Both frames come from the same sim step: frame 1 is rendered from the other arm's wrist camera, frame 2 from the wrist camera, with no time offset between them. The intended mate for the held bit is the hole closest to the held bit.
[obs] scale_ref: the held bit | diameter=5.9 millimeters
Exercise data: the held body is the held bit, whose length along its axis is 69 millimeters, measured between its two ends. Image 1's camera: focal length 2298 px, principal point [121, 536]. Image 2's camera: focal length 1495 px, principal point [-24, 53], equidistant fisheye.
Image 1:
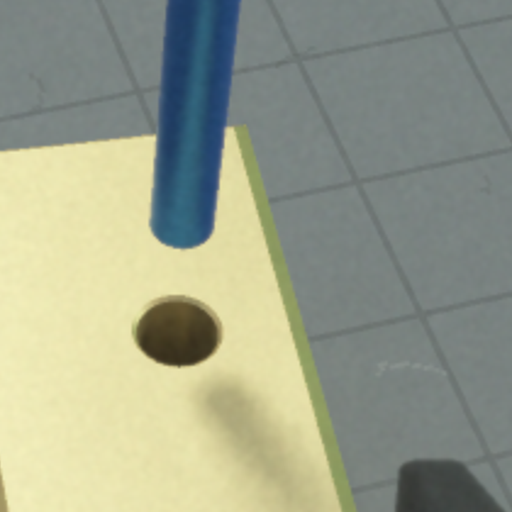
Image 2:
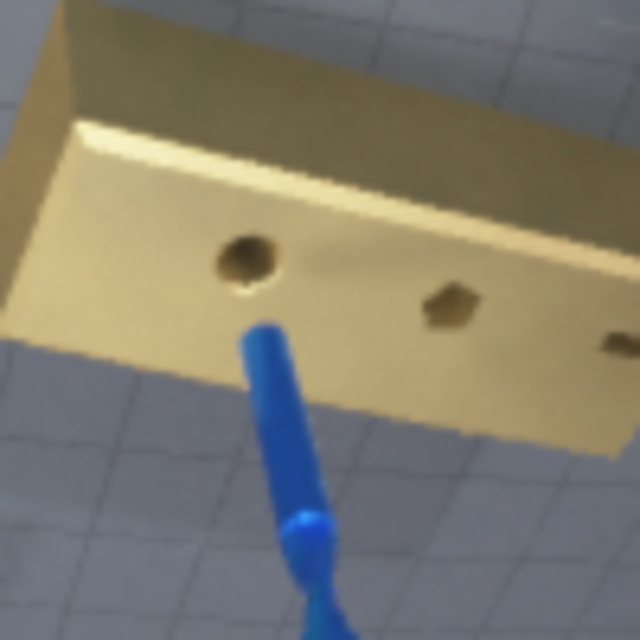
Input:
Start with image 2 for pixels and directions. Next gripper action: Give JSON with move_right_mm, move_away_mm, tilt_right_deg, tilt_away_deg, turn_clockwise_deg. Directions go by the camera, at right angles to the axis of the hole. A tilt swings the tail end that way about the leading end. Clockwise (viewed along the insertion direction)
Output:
{"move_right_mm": 0.6, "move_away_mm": -0.2, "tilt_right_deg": 0, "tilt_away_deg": 0, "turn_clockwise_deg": 0}
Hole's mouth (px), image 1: [177, 330]
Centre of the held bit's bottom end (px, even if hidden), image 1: [181, 228]
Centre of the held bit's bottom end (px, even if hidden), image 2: [262, 339]
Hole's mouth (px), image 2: [249, 263]
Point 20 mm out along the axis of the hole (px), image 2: [275, 369]
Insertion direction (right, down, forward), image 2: [0.00, -0.48, 0.88]
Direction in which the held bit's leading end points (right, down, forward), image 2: [0.00, -0.48, 0.88]
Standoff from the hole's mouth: 14.3 mm
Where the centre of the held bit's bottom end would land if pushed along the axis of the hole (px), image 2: [244, 265]
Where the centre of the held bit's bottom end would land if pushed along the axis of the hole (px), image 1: [171, 327]
